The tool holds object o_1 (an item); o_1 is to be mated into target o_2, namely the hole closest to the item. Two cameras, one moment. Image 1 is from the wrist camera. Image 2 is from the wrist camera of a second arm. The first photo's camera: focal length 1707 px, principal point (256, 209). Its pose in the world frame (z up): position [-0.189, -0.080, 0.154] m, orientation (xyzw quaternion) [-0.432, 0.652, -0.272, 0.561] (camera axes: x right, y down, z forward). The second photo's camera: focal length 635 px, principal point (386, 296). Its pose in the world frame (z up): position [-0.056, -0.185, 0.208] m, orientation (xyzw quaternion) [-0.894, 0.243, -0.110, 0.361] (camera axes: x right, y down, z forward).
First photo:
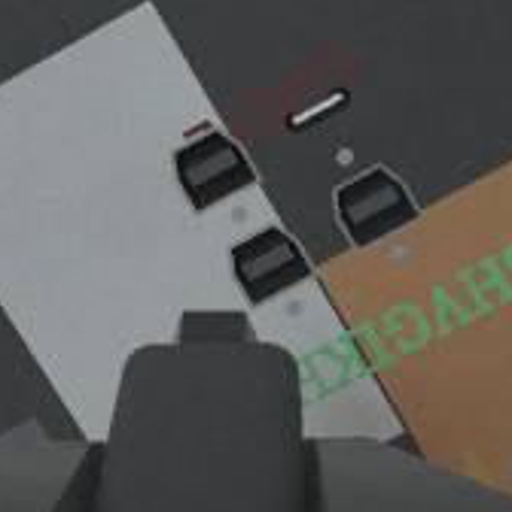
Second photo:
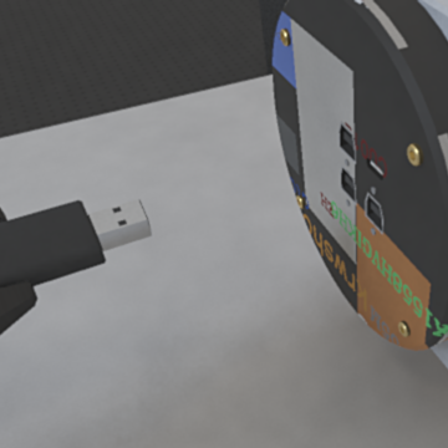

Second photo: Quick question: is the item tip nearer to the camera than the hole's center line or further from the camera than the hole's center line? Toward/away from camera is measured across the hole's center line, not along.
Further
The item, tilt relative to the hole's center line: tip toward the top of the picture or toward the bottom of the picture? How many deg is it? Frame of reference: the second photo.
0°
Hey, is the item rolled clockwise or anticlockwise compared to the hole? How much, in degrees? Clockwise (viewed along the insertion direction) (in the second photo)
29° clockwise
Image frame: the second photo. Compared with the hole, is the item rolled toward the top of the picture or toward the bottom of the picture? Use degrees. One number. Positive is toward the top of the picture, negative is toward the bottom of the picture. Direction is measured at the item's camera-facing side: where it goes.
-29
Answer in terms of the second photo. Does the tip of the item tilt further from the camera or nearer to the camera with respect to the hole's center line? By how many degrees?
0°
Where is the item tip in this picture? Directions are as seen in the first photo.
(215, 347)
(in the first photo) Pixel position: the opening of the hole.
(211, 168)
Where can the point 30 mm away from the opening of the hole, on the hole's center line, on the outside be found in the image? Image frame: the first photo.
(203, 235)
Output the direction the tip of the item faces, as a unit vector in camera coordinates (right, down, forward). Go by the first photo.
[0.00, -0.26, 0.97]
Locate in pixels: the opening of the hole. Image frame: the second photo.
(346, 141)
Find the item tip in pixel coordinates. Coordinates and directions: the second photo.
(145, 215)
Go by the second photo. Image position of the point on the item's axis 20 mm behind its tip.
(58, 242)
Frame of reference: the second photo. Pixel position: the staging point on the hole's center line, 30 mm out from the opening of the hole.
(242, 172)
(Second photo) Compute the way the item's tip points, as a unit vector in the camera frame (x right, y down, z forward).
[0.86, -0.35, 0.37]
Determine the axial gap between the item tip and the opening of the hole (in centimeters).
5.6
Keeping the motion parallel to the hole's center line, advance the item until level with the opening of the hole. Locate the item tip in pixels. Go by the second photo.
(347, 153)
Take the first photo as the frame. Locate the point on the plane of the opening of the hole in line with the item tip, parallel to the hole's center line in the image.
(226, 195)
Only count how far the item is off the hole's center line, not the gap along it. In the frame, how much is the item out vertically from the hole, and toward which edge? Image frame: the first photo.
3 mm, toward the bottom edge
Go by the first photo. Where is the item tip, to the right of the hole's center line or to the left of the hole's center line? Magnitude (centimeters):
0.2 cm right
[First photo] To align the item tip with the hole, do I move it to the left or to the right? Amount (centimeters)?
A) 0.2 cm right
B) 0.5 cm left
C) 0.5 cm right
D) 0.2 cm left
D
